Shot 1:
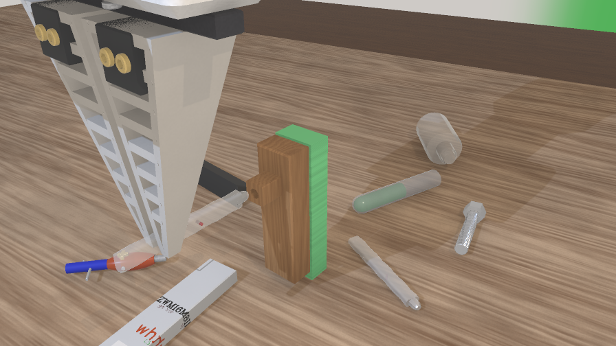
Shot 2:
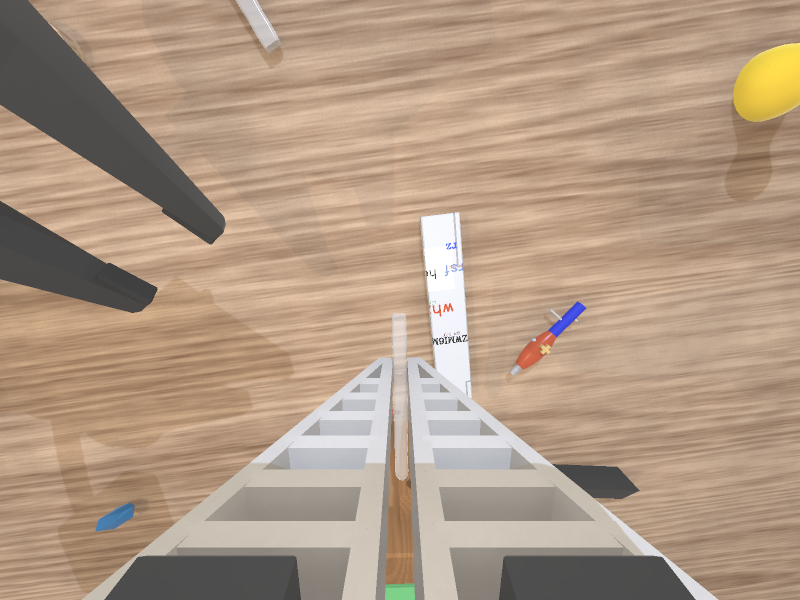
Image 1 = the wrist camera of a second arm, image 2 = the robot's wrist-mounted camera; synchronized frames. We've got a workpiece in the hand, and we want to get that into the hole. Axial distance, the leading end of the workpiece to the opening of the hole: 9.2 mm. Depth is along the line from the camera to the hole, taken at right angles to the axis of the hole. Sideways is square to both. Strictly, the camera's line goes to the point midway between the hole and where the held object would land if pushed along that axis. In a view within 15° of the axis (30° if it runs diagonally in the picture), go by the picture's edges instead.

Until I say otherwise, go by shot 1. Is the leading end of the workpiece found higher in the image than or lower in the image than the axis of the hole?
Higher

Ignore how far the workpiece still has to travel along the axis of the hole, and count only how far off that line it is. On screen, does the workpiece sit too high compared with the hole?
Yes

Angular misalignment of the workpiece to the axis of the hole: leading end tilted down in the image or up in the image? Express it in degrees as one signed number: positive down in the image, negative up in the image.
1

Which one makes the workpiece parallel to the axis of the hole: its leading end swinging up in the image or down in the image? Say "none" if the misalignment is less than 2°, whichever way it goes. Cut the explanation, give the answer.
none

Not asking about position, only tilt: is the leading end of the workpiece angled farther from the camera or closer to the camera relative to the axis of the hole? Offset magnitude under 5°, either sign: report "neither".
neither

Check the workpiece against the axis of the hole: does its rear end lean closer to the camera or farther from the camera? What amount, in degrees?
Closer, 2°

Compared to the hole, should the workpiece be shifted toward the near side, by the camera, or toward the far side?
Toward the far side, 7.6 mm.
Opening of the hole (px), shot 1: [254, 193]
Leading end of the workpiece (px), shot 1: [246, 194]
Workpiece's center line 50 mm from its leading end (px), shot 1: [155, 243]
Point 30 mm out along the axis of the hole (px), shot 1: [206, 221]
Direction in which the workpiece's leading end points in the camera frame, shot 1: [0.63, -0.34, 0.70]
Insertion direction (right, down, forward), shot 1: [0.64, -0.37, 0.67]
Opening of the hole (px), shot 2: [412, 483]
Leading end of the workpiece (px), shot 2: [401, 477]
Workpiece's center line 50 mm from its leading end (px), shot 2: [399, 362]
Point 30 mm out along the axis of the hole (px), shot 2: [413, 421]
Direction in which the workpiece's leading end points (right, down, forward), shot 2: [0.02, 0.96, 0.28]
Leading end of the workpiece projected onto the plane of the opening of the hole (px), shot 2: [401, 496]
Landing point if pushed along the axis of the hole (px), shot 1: [260, 186]
